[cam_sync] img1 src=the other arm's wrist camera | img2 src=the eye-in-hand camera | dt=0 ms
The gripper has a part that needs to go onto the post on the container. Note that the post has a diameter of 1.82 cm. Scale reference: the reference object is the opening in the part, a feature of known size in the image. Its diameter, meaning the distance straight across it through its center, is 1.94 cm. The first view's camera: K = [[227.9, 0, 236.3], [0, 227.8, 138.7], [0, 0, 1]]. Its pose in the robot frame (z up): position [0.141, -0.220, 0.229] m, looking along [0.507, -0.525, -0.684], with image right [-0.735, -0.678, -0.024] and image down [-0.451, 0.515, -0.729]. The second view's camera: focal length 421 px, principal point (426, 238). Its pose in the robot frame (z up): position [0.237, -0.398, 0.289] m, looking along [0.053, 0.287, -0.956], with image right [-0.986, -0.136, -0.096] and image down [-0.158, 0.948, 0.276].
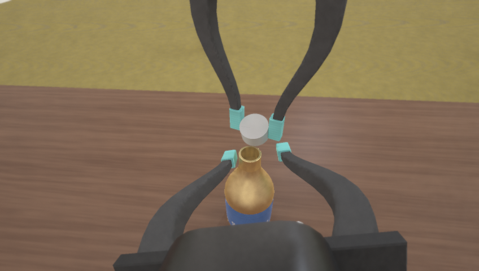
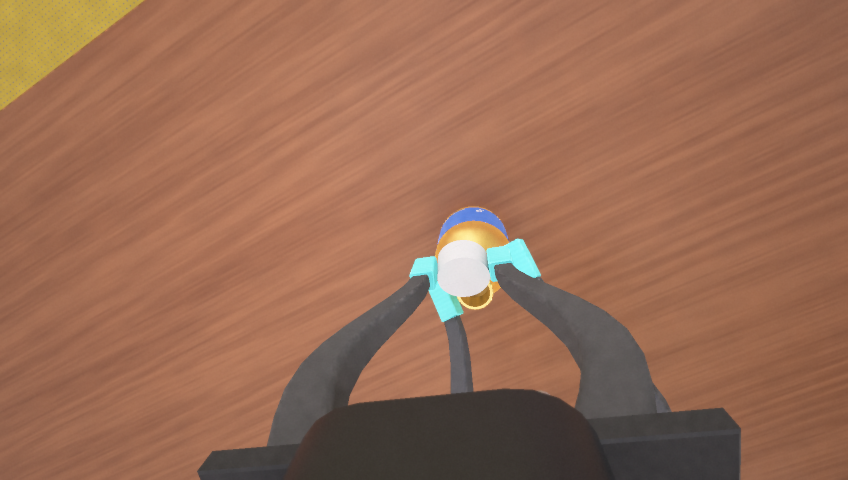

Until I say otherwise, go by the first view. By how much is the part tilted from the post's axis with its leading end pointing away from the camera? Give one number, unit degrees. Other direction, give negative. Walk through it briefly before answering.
Leading end at (255, 133)
10 mm back along its center line: (254, 127)
If it were straight, that would be at (255, 124)
The difference has a component of 2.6 px nearer to the camera
At about 0.79 px/mm, that's 2.6 / 0.79 = 3.3 mm
Its back end leans asin(3.3 / 10) = 19° that way, so its leading end points further from the camera
So: 19
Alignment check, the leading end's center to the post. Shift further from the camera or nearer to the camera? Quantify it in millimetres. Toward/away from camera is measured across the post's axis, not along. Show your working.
The first view: leading end at (255, 133), post at (250, 153)
The second view: leading end at (462, 259), post at (474, 293)
Let g be the gap along the axis, d the offset away from the first view's camera, and s the offset to the right in the first view
s ≈ 3.9 mm
In the first view it looks 16.8 mm out along the axis: 0.69 g + 0.73 d - 0.01 s = 16.8
In the second view it looks -15.7 mm out along the axis: 0.4 g - 0.82 d - 0.41 s = -15.7
Solving: g = 4.1 mm, d = 19.2 mm
So: nearer, 19.2 mm
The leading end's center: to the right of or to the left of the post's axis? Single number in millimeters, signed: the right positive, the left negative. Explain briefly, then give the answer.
Leading end at (255, 133), post at (250, 153)
Gap along the axis ≈ 4.2 mm
Pushed straight on, it lands at (255, 137)
Its miss has a component of 4.7 px to the right
Scale that way ≈ 1.21 px/mm
Offset = 4.7 / 1.21 = 3.9 mm
So: 3.9
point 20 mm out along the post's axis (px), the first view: (250, 135)
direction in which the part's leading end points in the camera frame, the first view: [0.18, 0.46, 0.87]
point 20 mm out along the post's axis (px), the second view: (475, 310)
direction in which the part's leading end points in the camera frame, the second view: [0.04, -0.59, 0.80]
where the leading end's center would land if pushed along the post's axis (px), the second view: (462, 256)
